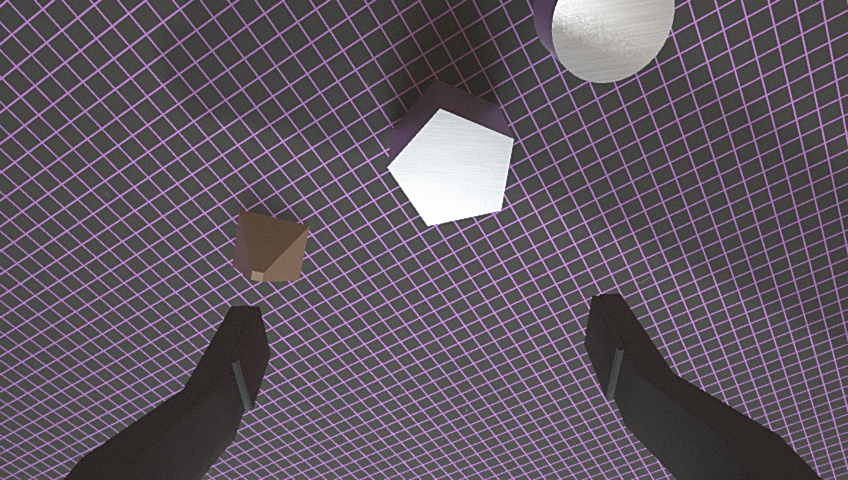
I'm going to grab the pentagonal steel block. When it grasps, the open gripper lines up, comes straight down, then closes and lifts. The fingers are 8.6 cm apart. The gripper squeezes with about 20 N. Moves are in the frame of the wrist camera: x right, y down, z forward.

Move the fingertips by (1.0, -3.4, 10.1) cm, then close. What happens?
A finger catches its edge, and pushes it aside.

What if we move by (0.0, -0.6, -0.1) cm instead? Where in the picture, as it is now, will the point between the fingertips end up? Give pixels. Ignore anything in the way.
(426, 302)

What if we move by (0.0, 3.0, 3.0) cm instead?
(426, 403)
